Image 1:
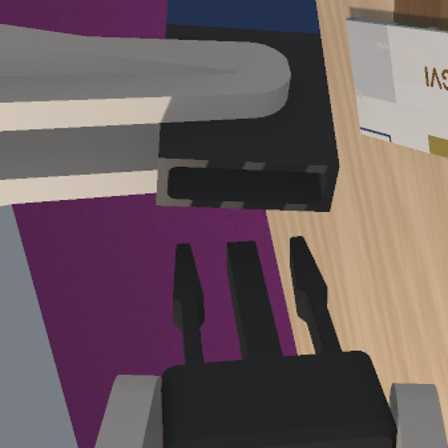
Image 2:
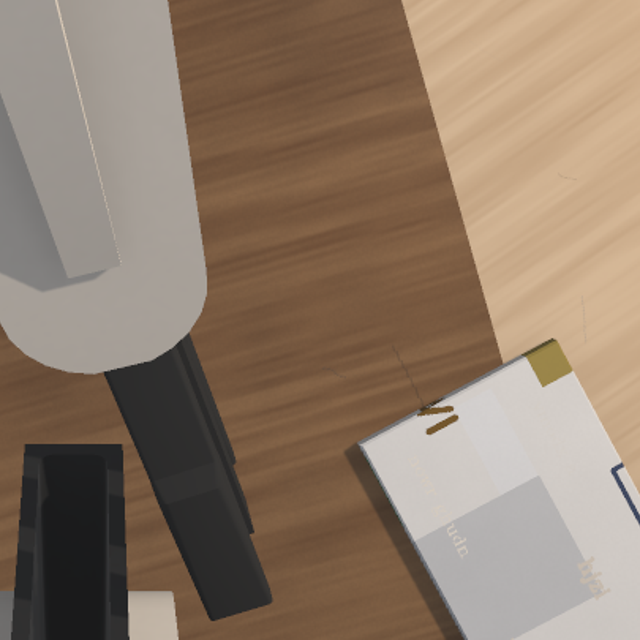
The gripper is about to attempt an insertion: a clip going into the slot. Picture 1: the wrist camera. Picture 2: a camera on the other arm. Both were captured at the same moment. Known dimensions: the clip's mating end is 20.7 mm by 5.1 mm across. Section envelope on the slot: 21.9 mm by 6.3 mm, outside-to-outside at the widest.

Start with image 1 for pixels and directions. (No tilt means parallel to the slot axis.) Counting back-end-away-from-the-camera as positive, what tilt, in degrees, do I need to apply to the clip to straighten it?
19.2 degrees
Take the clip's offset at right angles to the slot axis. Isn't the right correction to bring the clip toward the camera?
Yes
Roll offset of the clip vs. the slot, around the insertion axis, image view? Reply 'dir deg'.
ccw 4.1
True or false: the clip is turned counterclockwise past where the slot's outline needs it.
True
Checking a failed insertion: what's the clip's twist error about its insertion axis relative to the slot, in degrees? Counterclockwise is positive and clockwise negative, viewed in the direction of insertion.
4.1°
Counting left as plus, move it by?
-1.2 mm
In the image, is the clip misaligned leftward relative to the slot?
Yes
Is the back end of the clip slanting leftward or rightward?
It slants rightward.
